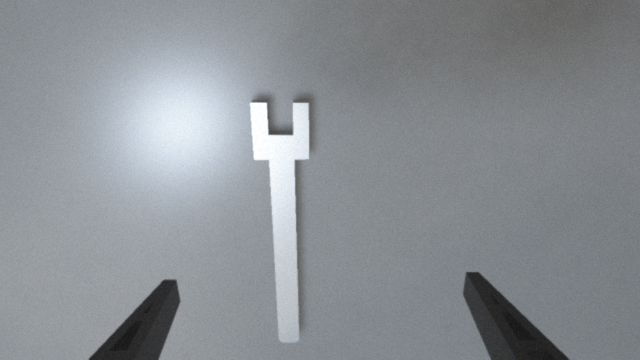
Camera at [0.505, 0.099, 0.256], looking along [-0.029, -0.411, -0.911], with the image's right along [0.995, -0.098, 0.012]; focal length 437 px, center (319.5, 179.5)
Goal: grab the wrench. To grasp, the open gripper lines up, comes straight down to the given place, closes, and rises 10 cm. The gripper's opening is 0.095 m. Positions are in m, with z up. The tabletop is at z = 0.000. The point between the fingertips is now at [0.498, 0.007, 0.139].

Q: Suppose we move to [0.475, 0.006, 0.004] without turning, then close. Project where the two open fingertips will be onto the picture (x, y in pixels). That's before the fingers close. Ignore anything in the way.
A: [203, 152] and [357, 149]

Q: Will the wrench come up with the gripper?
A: Yes.

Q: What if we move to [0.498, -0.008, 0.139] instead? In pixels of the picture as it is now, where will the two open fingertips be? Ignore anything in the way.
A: [188, 325] and [462, 318]
